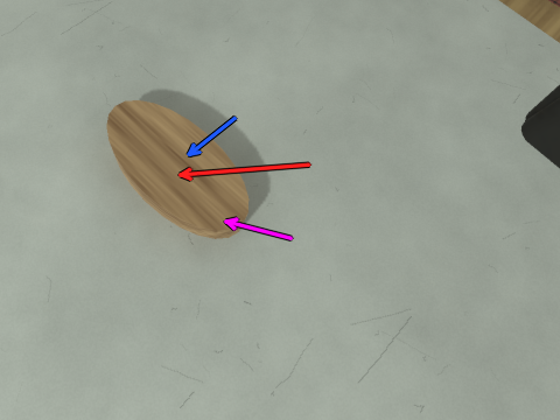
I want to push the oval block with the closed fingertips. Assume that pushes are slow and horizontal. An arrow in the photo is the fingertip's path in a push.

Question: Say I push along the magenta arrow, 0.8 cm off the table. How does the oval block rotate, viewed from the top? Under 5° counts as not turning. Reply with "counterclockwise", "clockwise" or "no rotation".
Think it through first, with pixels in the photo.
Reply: The push goes from [290, 238] to [226, 221].
In the photo, it goes mostly left.
The center of mass is at [175, 167].
The push's line passes below the center of mass.
Pushing left, below the center of mass, turns it clockwise.
Answer: clockwise
